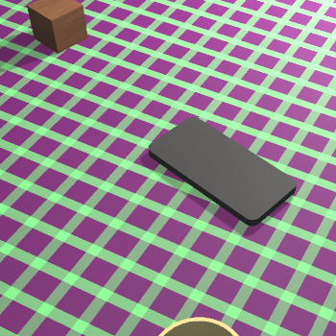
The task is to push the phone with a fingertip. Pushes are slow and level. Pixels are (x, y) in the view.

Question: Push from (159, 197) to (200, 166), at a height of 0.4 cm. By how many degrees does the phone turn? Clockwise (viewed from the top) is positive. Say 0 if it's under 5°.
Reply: 14
